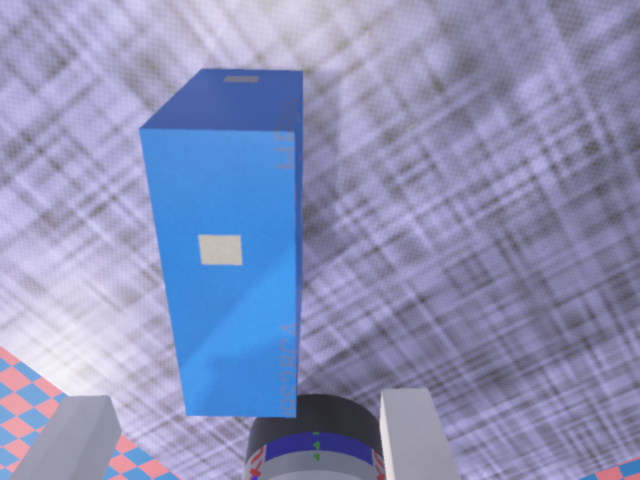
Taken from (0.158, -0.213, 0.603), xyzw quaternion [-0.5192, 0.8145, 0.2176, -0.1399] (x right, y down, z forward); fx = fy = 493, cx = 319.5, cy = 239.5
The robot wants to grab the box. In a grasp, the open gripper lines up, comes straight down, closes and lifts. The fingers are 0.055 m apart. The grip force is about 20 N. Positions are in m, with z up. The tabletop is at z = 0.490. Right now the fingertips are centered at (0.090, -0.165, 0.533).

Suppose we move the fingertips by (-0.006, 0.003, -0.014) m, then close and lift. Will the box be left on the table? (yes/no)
yes

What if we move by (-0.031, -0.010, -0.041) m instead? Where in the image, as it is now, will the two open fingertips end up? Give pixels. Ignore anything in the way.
(251, 361) and (432, 356)
